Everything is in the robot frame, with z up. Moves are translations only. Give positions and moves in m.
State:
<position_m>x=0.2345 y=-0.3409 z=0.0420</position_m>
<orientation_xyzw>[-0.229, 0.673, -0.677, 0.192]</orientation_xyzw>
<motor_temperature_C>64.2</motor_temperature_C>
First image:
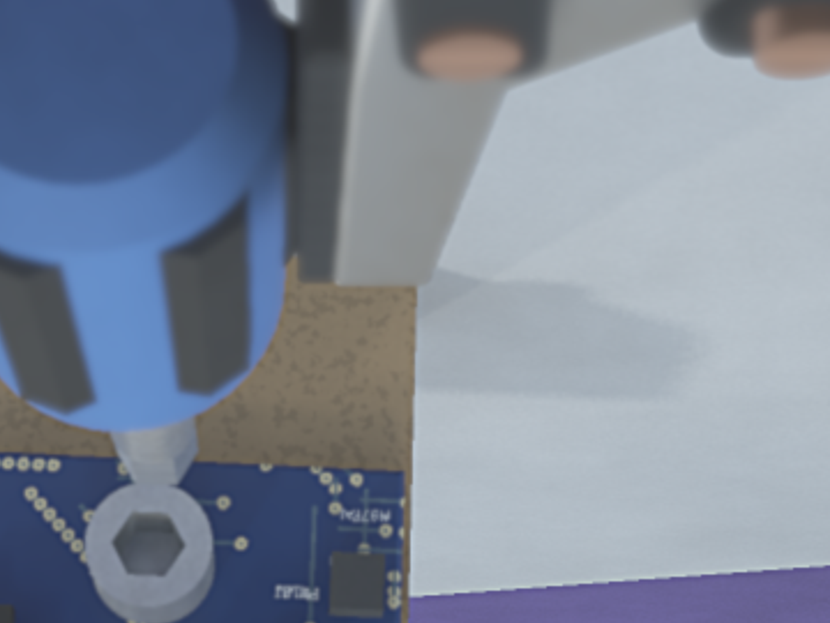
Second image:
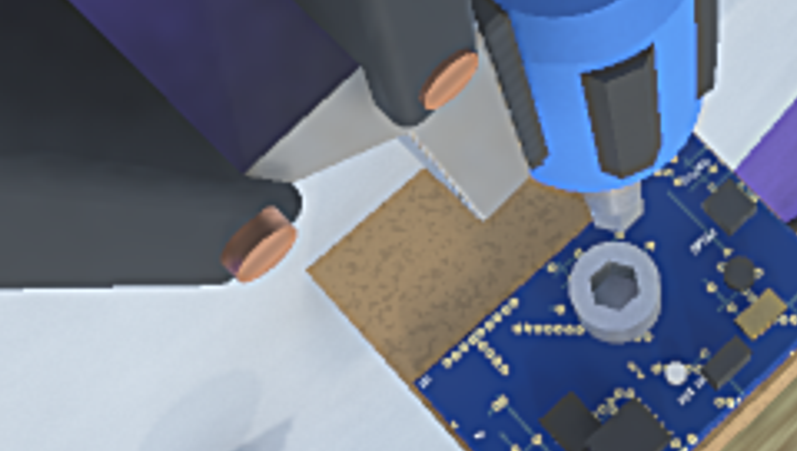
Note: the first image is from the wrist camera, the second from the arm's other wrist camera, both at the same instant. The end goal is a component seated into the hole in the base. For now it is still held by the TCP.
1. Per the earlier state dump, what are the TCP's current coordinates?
x=0.2345 y=-0.3409 z=0.0420
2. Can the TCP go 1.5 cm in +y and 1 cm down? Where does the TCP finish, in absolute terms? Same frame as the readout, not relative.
x=0.2345 y=-0.3259 z=0.0320
